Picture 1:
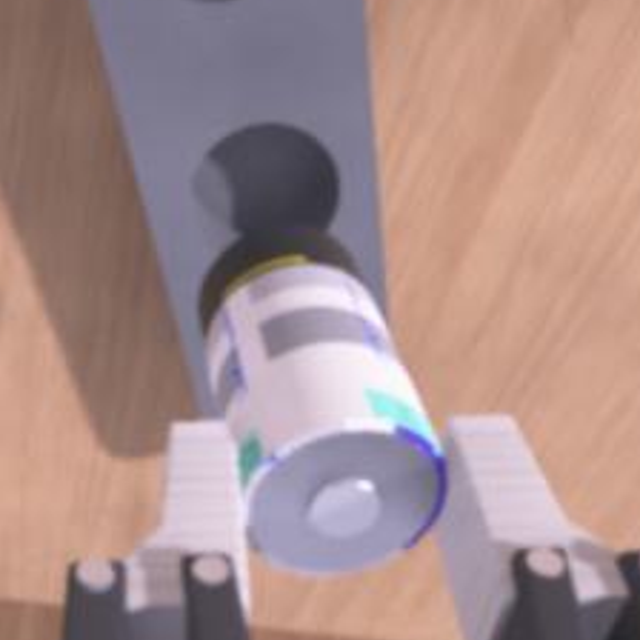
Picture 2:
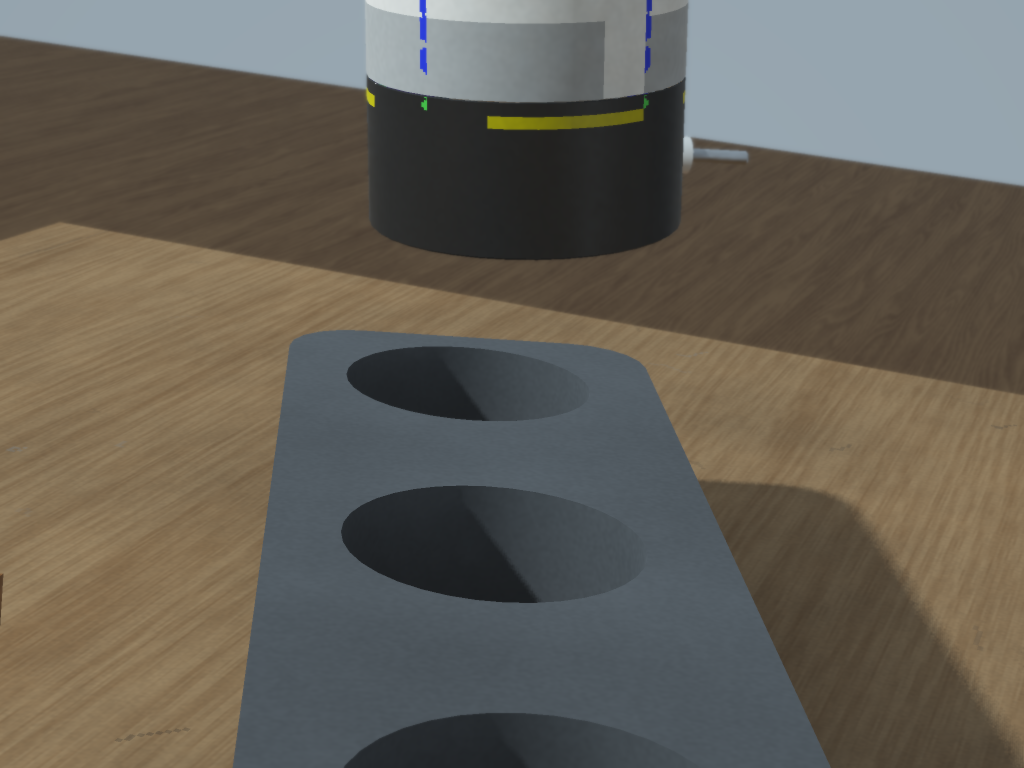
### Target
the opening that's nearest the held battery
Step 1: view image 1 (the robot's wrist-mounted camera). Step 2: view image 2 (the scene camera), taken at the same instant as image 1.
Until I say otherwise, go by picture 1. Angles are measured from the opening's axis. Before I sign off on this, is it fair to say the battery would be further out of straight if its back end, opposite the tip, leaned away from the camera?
No
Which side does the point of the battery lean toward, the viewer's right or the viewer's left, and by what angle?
The viewer's left, 5°
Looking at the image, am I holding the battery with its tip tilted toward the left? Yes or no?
Yes
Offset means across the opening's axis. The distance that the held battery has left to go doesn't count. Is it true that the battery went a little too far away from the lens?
Yes
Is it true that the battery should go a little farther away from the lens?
No
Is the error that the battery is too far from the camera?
Yes
